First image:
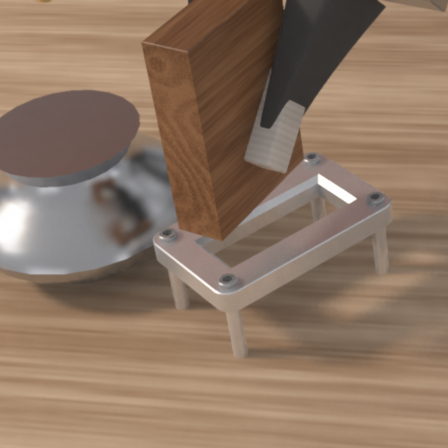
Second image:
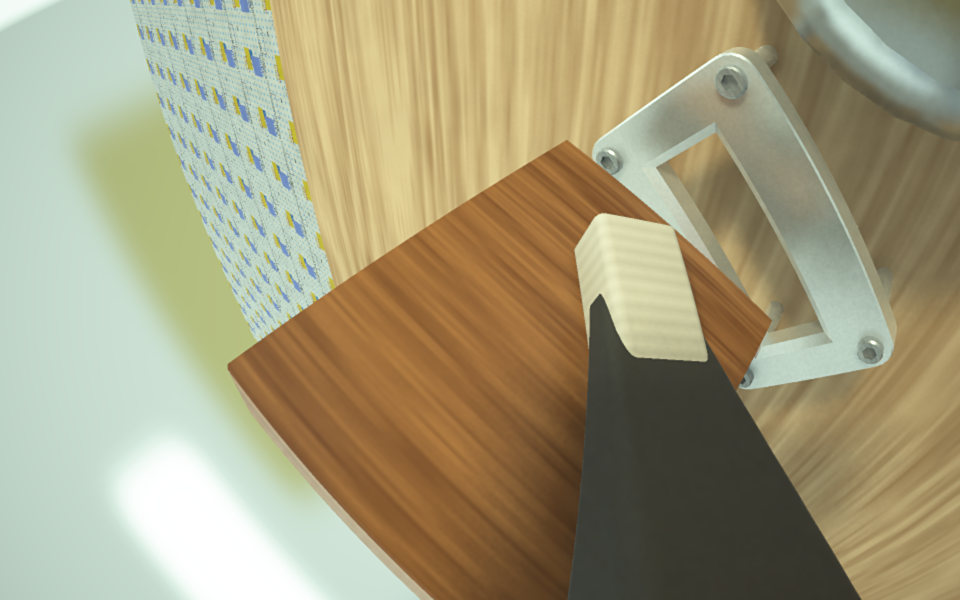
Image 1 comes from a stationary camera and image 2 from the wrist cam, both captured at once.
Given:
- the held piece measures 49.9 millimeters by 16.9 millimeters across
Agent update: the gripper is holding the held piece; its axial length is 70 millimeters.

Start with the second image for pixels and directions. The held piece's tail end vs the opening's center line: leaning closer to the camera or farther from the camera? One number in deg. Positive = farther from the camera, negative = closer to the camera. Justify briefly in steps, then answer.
If it were straight, the held piece would be seen about 41° from end-on
It's seen about 41° from end-on
Its tail end leans 41 - 41 = 0°
=> 0
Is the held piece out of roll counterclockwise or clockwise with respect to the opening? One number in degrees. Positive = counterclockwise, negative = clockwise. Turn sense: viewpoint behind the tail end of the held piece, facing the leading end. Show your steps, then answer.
Across its leading end, its midline runs from [553, 170] to [744, 341]
Matched to the opening, that would run from [575, 142] to [712, 355]
So it's rolled about 21° counterclockwise
=> 21
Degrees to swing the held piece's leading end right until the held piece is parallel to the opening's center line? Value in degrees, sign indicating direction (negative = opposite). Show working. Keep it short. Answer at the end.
Leading end at [650, 252]
50 mm back along its center line: [472, 434]
If it were straight, that would be at [472, 434]
The difference has a component of 0.0 px left
At about 7.39 px/mm, that's 0.0 / 7.39 = 0.0 mm
Its tail end leans asin(0.0 / 50) = 0° that way
=> 0
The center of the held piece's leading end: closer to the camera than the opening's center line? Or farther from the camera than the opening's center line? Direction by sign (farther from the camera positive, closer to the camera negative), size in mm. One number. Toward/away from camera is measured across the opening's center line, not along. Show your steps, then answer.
The second image: leading end at [650, 252], opening at [741, 253]
The first image: leading end at [243, 193], opening at [275, 219]
Let g be the gap along the axis, d the offset away from the second image's camera, and s the offset to the right in the second image
s ≈ -15.0 mm
In the second image it looks 9.6 mm out along the axis: 0.57 g + 0.82 d + 0.09 s = 9.6
In the first image it looks 10.1 mm out along the axis: 0.81 g - 0.33 d + 0.49 s = 10.1
Solving: g = 21.0 mm, d = -1.3 mm
=> -1.3
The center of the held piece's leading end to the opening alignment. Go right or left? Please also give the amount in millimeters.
Right, 15.0 mm
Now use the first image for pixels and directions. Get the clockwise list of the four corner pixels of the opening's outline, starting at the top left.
[201, 241], [317, 178], [348, 198], [231, 263]
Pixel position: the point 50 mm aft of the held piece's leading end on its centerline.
[221, 63]
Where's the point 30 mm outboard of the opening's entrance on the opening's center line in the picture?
[264, 148]
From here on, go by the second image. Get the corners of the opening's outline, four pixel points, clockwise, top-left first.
[651, 170], [712, 135], [822, 337], [758, 351]
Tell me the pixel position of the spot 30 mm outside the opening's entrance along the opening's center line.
[688, 334]
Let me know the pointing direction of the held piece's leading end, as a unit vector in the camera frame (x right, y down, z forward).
[0.66, -0.54, 0.52]
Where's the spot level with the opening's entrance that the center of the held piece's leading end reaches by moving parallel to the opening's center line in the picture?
[691, 206]
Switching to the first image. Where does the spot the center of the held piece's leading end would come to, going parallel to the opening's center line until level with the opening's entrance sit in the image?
[251, 244]
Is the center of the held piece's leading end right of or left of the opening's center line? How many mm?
Left, 9.5 mm
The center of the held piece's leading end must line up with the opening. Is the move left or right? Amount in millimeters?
Right, 9.5 mm
